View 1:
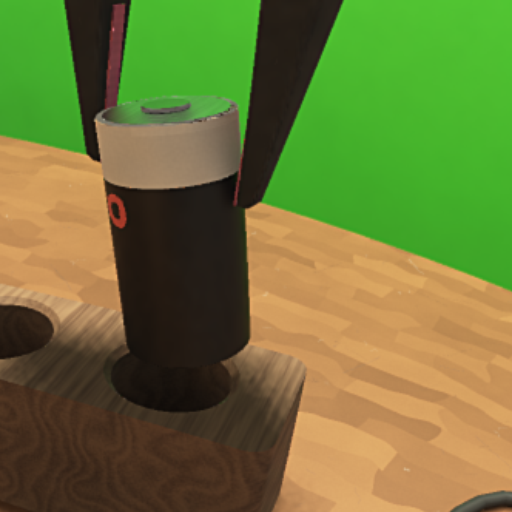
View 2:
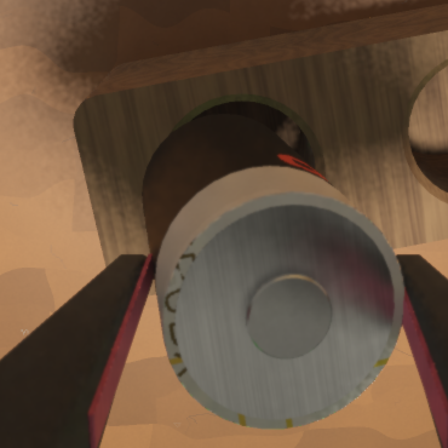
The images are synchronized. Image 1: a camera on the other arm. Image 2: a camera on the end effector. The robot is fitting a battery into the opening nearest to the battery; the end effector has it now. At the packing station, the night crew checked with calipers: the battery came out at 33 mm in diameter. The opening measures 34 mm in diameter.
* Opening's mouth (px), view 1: x=172, y=371
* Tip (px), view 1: x=188, y=336
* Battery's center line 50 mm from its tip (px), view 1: x=170, y=153
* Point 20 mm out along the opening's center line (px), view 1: x=177, y=308
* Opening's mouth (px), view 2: x=242, y=176
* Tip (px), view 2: x=221, y=191
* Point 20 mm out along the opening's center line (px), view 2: x=243, y=205
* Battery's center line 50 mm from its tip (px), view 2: x=270, y=282
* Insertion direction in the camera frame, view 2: [-0.05, -0.18, 0.98]
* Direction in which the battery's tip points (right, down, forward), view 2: [-0.20, -0.13, 0.97]
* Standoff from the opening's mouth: 13 mm
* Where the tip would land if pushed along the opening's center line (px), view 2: x=222, y=172
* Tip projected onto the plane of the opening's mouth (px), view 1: x=184, y=378

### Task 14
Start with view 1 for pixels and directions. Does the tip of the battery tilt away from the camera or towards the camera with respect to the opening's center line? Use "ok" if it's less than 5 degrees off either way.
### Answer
ok

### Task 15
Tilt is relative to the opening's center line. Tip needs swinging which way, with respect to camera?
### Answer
Away from the camera.

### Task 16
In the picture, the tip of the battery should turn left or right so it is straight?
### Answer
left

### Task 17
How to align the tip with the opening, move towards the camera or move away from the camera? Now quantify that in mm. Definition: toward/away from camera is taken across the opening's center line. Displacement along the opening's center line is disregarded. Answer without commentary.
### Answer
Away, 3 mm

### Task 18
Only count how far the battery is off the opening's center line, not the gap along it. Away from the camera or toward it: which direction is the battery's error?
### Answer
Toward the camera.

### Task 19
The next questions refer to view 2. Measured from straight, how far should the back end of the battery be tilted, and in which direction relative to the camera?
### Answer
3°, away from the camera
